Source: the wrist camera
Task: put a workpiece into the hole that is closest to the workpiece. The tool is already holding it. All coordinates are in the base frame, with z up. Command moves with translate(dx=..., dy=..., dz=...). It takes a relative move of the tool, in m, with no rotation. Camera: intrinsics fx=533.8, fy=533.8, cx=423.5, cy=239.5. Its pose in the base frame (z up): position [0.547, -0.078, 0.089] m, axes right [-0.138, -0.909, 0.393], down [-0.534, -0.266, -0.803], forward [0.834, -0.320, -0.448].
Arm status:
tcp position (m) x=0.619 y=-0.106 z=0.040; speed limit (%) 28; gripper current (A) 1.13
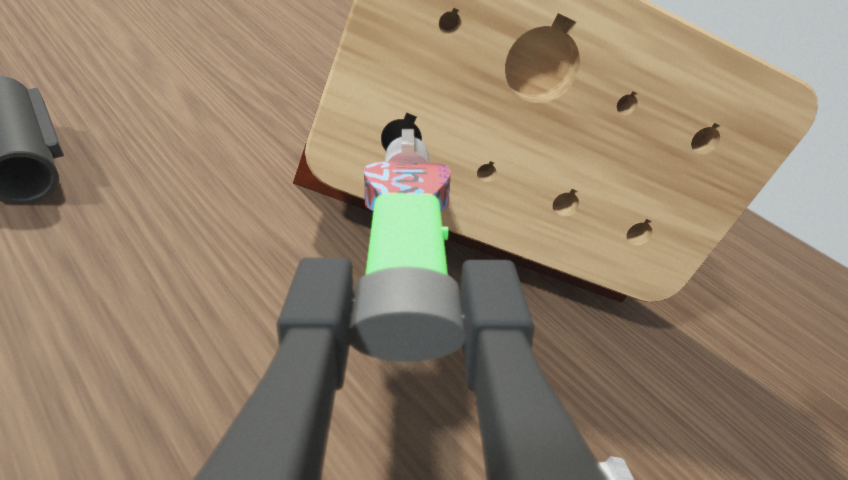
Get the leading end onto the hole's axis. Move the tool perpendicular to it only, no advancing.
translate(dx=0.000, dy=0.002, dz=0.000)
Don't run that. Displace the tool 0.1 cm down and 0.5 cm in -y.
translate(dx=0.000, dy=-0.005, dz=-0.001)
